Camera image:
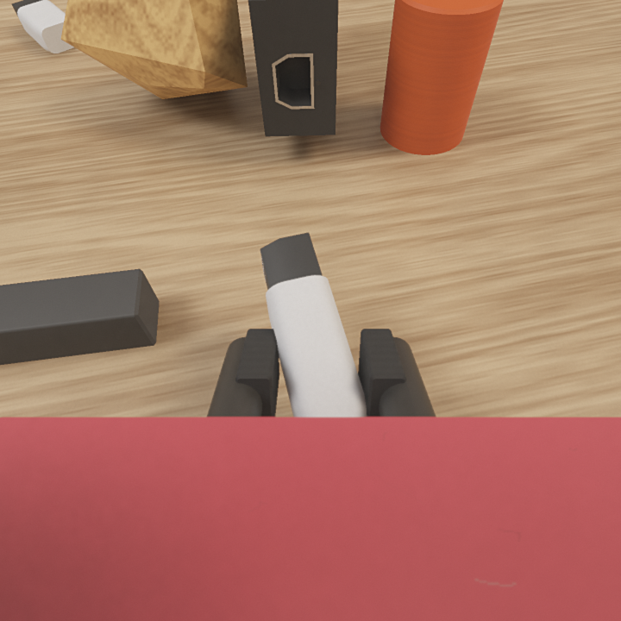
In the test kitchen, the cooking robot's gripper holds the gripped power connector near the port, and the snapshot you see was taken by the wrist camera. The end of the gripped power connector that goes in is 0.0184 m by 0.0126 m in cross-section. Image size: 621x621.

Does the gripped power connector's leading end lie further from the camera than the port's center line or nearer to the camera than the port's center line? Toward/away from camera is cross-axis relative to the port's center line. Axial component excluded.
Nearer

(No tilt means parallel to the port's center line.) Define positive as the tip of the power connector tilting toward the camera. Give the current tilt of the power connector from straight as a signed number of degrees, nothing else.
8.3

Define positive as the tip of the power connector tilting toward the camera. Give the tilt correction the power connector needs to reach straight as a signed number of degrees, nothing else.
-8.3

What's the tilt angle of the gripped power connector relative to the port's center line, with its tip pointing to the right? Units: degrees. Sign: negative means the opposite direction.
-15.4

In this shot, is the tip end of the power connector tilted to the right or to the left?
It's tilted to the left.

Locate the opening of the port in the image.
x=293, y=82

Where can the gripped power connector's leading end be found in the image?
x=285, y=256

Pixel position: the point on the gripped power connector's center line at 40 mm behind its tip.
x=325, y=402

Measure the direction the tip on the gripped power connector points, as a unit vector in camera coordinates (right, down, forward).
[-0.26, -0.88, 0.40]

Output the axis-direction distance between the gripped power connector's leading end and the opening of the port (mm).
86.8 mm

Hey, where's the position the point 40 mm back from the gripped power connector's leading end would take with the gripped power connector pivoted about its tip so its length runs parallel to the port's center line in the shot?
x=279, y=399

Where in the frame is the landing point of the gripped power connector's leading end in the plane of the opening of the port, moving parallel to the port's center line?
x=292, y=80
